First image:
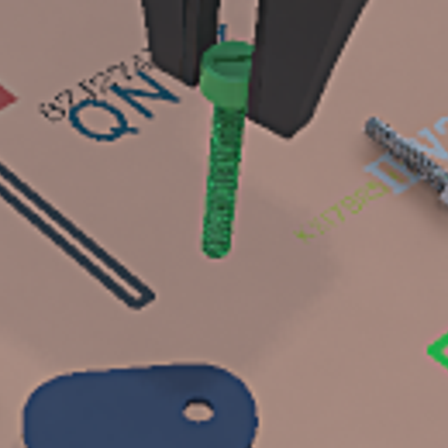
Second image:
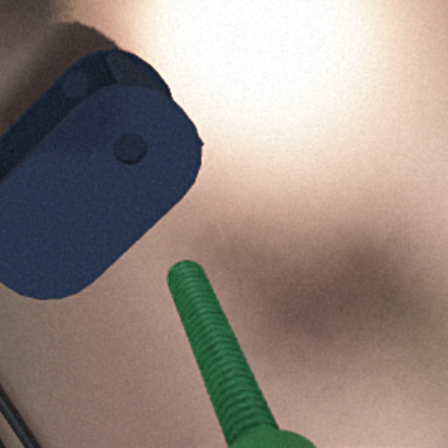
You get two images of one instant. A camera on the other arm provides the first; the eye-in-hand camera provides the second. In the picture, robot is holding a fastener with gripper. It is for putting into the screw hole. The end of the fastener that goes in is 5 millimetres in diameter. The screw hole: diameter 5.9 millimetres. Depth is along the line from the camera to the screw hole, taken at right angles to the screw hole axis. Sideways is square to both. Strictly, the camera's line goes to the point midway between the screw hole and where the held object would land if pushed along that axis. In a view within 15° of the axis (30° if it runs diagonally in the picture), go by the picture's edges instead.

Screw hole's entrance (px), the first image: (198, 409)
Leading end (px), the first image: (215, 249)
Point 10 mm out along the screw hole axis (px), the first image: (202, 375)
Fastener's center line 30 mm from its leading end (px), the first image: (230, 103)
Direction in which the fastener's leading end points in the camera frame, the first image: [-0.02, 0.56, 0.83]
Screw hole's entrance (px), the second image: (130, 149)
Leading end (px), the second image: (185, 276)
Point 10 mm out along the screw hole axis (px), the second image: (139, 171)
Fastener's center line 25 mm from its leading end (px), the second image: (243, 413)
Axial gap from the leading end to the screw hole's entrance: 43.0 mm
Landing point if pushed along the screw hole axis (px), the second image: (131, 149)
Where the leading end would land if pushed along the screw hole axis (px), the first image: (199, 410)

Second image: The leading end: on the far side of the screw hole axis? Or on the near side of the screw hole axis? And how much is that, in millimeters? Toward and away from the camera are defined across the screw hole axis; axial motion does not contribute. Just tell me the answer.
Far side, 0.2 mm
